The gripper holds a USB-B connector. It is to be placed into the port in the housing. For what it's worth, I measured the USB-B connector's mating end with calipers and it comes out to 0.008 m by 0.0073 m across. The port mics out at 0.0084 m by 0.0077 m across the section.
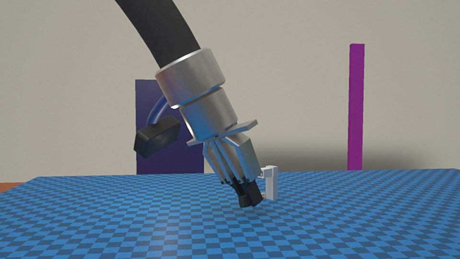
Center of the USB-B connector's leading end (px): (264,195)
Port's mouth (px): (260,173)
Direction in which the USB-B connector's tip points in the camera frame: [0.78, -0.10, 0.62]
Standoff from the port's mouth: 29 mm
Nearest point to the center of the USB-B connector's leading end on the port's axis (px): (246,175)
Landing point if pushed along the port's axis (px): (279,192)
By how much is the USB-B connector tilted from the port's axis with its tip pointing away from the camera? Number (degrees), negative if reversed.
-3
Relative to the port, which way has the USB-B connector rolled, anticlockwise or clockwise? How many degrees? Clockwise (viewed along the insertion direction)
Can't tell exactly from this view: somewhere between 9° clockwise and 49° anticlockwise. A closer look or another angle would help.
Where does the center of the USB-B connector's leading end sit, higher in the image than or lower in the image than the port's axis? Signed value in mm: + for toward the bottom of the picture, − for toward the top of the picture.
30
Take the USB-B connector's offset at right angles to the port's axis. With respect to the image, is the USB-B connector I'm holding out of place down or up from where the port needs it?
down
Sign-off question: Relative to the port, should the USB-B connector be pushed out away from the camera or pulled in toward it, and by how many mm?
Out away from the camera, 27 mm
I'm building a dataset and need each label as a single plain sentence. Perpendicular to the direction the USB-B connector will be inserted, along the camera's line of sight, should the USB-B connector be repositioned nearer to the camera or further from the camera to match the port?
It should be repositioned further from the camera.
